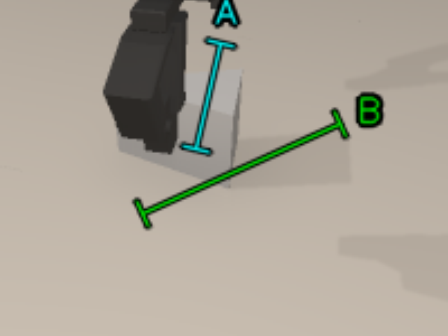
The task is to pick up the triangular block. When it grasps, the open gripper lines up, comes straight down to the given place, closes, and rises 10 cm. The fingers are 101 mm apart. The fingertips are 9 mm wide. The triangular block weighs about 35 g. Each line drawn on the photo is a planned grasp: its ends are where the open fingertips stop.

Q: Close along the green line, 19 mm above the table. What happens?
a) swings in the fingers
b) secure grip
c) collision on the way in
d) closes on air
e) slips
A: d
